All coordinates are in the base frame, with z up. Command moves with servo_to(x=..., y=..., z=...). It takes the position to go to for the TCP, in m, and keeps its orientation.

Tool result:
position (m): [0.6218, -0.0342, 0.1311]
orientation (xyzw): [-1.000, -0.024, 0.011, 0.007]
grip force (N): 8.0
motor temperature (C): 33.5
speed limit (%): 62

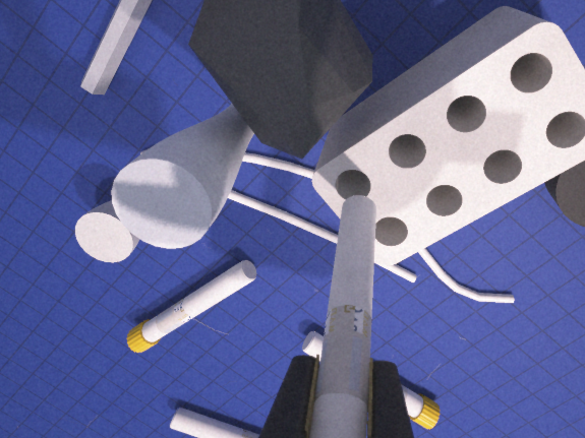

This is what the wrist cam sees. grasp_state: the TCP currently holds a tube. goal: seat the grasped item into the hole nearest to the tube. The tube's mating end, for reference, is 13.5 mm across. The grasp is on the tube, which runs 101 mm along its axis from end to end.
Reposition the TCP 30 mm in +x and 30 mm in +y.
servo_to(x=0.6518, y=-0.0042, z=0.1311)
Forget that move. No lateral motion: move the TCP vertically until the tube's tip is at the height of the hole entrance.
servo_to(x=0.6218, y=-0.0342, z=0.1224)
